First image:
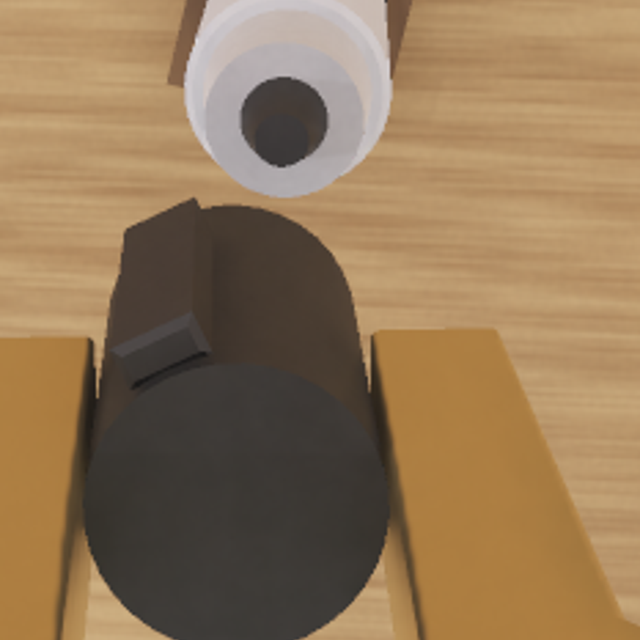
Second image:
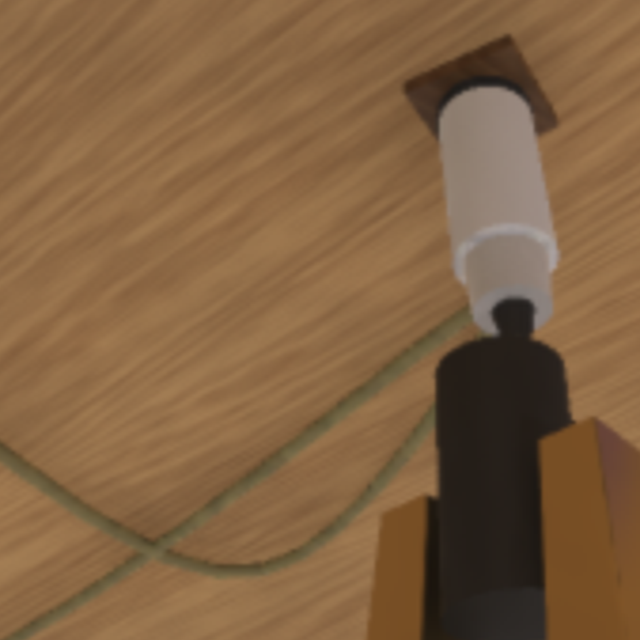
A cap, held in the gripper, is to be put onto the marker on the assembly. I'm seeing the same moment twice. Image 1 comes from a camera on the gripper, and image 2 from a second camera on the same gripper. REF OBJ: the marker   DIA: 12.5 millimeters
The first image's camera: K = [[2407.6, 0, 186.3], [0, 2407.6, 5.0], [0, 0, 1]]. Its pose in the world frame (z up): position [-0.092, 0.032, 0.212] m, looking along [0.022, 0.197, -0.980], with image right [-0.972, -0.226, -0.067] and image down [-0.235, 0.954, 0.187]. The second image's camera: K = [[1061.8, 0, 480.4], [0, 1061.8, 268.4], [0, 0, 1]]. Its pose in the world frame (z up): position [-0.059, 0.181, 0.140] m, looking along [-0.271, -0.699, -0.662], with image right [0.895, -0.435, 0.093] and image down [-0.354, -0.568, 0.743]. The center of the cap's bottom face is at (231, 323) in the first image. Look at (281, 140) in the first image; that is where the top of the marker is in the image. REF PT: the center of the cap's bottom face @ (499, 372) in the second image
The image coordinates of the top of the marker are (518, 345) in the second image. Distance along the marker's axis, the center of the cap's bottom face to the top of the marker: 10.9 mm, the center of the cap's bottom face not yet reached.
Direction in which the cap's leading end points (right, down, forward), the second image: [-0.05, -0.77, 0.64]
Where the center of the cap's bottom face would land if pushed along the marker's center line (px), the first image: (239, 273)
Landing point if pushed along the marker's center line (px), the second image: (490, 303)
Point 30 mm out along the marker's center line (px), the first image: (266, 270)
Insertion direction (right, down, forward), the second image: [-0.09, -0.74, 0.66]
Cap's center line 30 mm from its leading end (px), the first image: (236, 503)
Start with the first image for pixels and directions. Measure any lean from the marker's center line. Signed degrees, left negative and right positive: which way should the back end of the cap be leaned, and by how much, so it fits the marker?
-3°
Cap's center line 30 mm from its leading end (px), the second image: (517, 611)
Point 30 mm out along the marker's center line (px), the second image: (548, 548)
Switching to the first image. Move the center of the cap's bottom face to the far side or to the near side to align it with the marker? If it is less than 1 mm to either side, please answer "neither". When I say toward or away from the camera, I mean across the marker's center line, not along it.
Near side
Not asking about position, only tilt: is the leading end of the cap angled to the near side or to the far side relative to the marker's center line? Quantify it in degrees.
Far side, 1°
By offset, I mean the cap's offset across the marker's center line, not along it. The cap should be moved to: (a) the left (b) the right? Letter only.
b
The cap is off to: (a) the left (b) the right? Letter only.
a
